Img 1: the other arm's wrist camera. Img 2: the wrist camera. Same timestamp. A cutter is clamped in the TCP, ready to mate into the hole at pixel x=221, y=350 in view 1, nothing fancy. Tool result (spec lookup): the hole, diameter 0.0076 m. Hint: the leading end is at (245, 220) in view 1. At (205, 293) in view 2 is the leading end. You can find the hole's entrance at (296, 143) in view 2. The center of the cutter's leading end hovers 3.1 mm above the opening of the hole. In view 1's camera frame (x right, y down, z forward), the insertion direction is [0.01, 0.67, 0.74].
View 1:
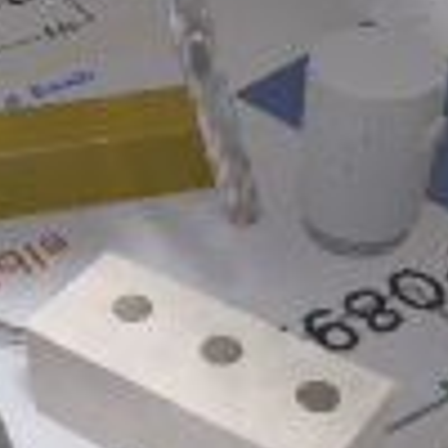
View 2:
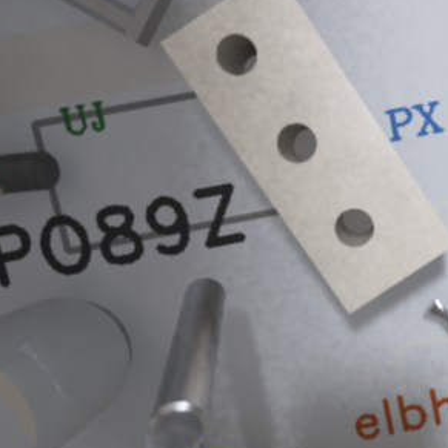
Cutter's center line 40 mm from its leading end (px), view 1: (190, 20)
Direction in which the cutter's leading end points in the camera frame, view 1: [0.27, 0.75, 0.60]
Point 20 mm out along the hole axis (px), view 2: (277, 139)
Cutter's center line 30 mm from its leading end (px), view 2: (186, 389)
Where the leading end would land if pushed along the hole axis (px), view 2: (210, 289)
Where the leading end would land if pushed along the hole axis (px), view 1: (244, 233)

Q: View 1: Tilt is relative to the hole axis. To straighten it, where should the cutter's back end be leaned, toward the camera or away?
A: It should be leaned toward the camera.

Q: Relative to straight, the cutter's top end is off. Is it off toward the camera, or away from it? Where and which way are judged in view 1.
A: away

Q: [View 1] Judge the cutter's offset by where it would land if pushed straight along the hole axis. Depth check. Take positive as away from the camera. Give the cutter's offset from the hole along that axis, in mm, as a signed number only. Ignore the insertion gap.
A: +32.8

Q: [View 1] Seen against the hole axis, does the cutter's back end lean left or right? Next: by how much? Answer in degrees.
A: Left, 16°
